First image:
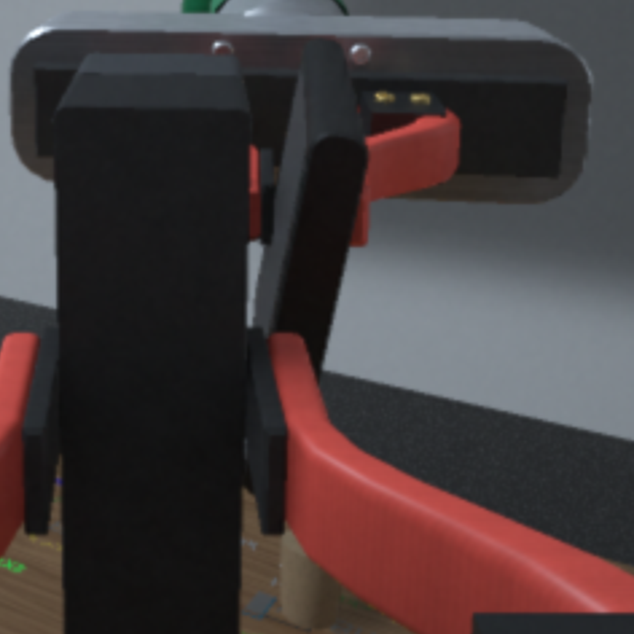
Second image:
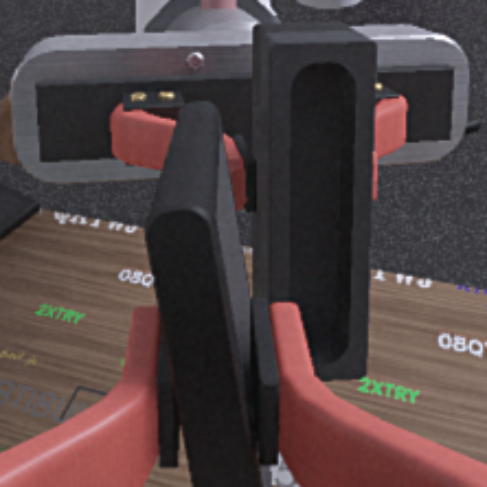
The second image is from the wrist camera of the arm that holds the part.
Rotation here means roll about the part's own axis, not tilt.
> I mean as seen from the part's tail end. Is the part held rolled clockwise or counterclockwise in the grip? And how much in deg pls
Counterclockwise, 9°
